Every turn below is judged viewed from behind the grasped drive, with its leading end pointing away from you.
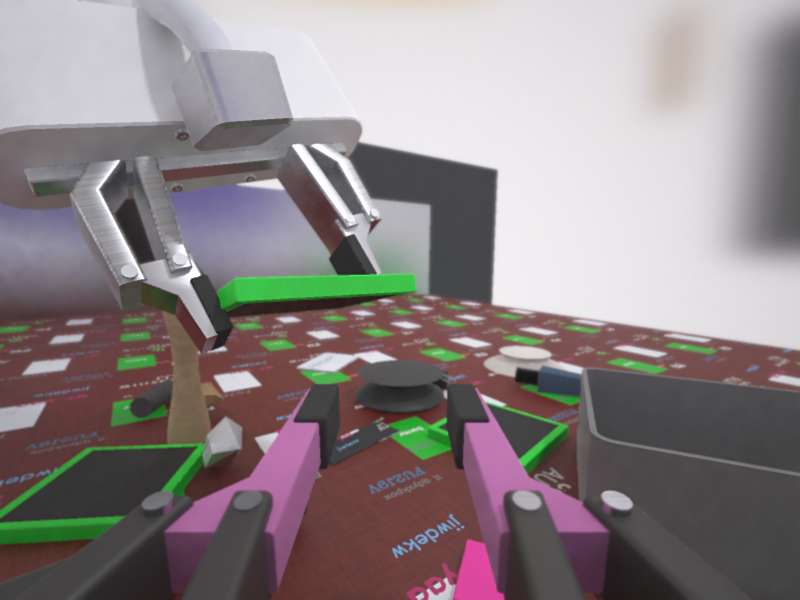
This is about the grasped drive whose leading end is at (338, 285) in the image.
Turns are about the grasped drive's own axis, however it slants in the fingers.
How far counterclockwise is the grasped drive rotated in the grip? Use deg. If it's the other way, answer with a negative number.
16
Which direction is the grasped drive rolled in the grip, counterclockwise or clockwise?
counterclockwise
